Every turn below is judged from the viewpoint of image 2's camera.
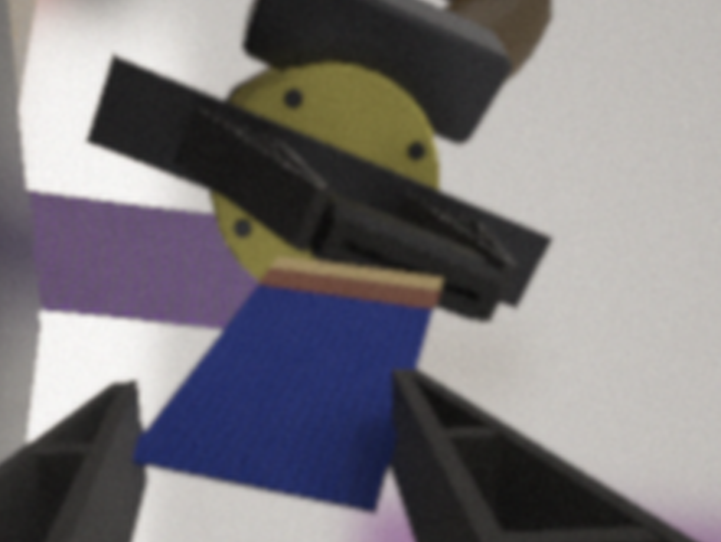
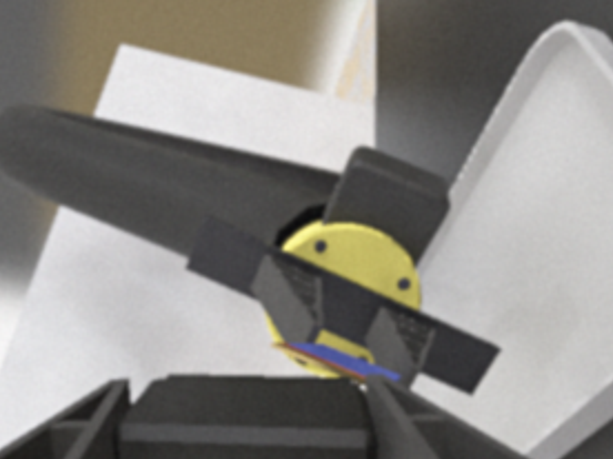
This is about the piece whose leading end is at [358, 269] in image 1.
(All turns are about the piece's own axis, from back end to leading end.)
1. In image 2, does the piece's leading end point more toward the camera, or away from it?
Toward
